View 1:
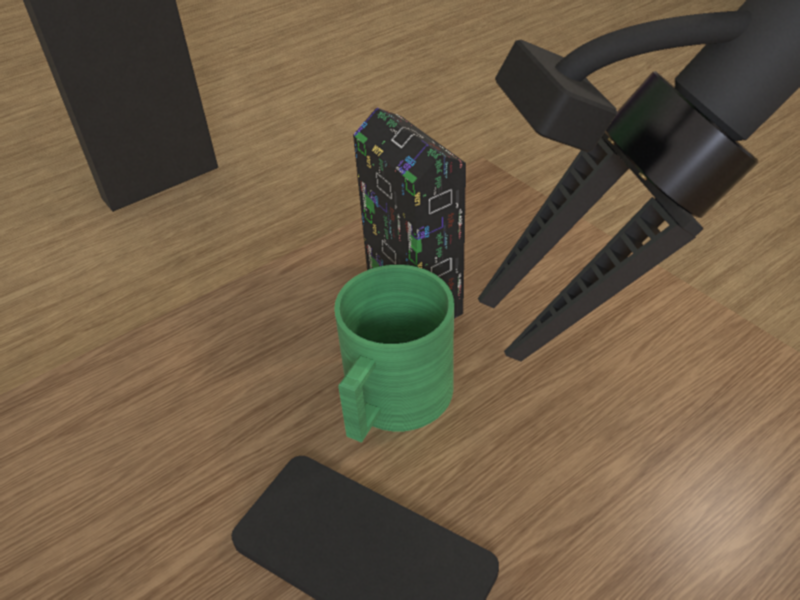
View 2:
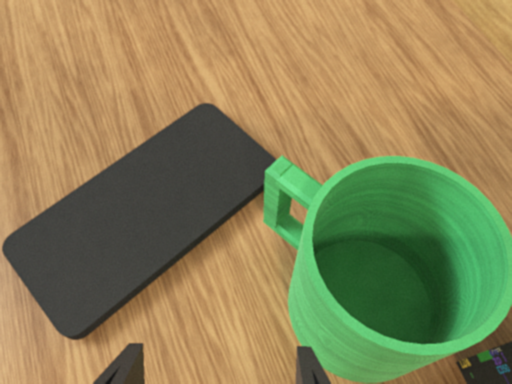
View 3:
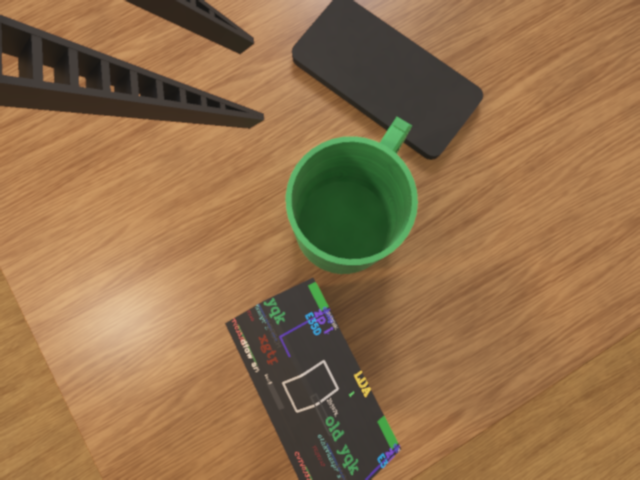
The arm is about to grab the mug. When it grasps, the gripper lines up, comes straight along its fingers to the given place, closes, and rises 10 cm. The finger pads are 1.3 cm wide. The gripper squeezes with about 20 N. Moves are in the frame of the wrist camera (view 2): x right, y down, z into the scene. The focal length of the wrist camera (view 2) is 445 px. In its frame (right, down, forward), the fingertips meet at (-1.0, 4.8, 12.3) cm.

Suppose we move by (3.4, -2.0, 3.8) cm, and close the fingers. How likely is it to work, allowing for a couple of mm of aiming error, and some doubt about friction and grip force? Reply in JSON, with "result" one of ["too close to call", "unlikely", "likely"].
{"result": "unlikely"}

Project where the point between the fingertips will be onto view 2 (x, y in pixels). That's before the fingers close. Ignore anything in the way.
(322, 269)
